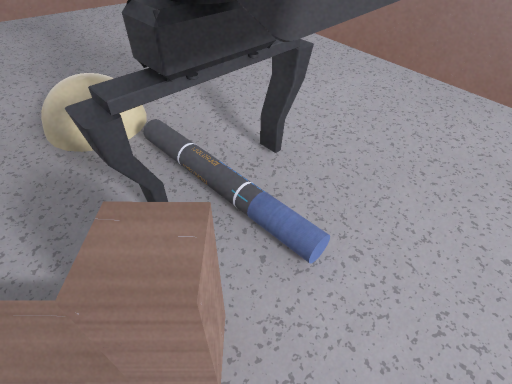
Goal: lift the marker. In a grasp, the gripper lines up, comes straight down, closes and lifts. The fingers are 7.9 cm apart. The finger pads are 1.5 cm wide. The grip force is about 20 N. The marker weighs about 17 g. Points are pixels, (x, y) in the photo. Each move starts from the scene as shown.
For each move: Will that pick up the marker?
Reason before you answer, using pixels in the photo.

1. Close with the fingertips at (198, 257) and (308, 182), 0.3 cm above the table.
Way in: clear.
The fingers overlap it by 1.4 cm from their tips.
Width at the pads: 1.6 cm
Once gripped, the pads press on it head-on.
Weight: about 17 g
Center of mass: (221, 178), 3.1 cm horizontally from the middle of where it's gripped
The pads can hold that.
Answer: Yes

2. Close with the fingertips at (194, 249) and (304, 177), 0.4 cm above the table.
Way in: clear.
The fingers overlap it by 1.2 cm from their tips.
Width at the pads: 1.6 cm
Once gripped, the pads press on it head-on.
Weight: about 17 g
Center of mass: (221, 178), 2.9 cm horizontally from the middle of where it's gripped
The pads can hold that.
Answer: Yes
